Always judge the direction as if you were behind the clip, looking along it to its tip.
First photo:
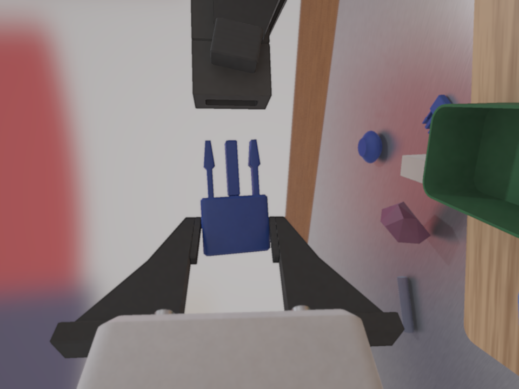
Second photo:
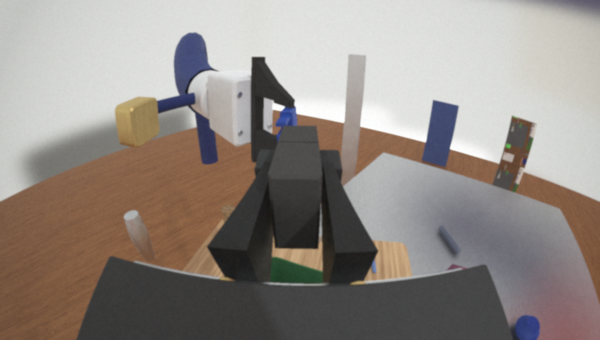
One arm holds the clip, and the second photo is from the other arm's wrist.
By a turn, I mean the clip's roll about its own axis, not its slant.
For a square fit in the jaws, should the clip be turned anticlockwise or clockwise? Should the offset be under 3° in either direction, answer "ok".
Anticlockwise
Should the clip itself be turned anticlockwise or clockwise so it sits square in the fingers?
Anticlockwise
